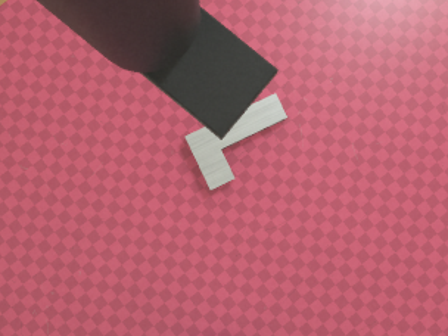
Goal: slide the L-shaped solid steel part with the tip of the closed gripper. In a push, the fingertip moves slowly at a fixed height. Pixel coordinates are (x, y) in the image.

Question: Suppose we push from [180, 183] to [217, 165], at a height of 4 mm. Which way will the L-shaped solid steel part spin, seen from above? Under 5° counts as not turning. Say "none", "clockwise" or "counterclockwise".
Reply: counterclockwise

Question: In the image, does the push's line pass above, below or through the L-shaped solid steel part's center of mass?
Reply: Below it

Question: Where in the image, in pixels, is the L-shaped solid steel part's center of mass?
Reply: [231, 138]
